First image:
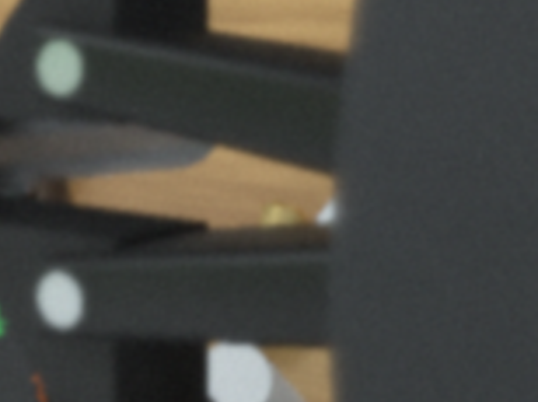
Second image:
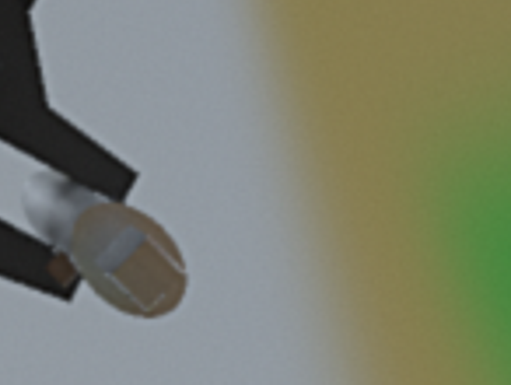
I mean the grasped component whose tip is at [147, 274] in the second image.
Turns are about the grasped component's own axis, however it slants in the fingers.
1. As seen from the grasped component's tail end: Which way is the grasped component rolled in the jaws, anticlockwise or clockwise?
Anticlockwise
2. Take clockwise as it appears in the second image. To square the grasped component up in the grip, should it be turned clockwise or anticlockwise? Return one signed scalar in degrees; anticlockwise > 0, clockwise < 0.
16
